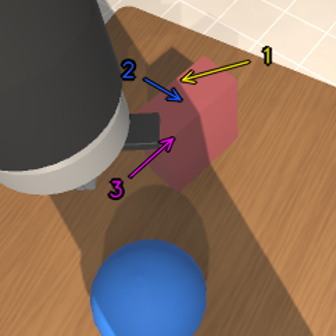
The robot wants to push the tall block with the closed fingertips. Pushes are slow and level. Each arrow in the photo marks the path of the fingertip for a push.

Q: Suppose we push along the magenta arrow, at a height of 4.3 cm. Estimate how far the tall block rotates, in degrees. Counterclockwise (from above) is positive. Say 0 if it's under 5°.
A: 0
